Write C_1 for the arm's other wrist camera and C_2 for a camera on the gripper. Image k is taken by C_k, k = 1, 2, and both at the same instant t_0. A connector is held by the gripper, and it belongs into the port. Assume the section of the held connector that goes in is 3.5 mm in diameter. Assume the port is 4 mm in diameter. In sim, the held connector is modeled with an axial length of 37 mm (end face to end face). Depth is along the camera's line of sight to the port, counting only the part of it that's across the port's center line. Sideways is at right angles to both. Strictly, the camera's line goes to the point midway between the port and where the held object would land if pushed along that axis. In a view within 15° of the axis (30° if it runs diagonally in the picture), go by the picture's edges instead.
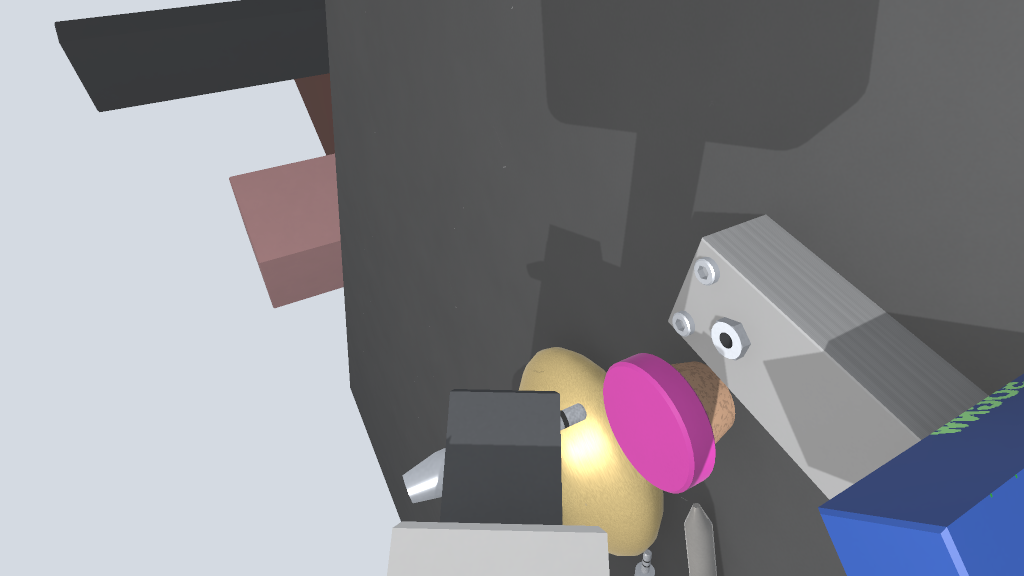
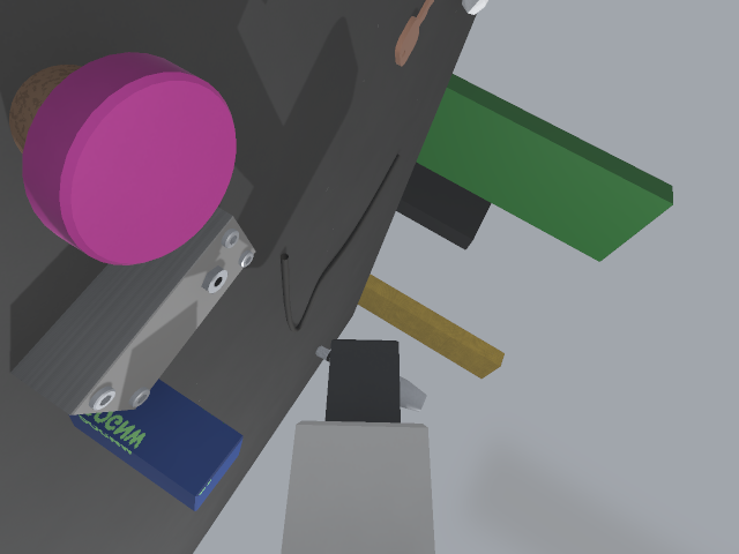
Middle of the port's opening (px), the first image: (726, 340)
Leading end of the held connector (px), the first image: (583, 410)
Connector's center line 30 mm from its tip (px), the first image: (444, 472)
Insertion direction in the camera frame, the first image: [0.88, -0.30, 0.37]
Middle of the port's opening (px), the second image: (218, 281)
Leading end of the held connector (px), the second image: (317, 350)
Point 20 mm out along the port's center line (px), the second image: (267, 312)
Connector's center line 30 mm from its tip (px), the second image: (401, 392)
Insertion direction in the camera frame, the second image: [-0.86, -0.51, 0.10]
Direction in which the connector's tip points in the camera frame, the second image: [-0.89, -0.39, 0.22]
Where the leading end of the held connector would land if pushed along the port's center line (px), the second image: (216, 286)
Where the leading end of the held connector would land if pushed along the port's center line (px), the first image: (732, 341)
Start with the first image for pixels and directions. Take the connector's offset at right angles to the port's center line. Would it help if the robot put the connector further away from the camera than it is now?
Yes
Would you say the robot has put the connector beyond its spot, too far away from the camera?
No
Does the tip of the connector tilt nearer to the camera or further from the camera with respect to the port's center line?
Nearer
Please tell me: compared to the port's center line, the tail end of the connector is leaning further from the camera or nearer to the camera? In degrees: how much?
Further, 10°
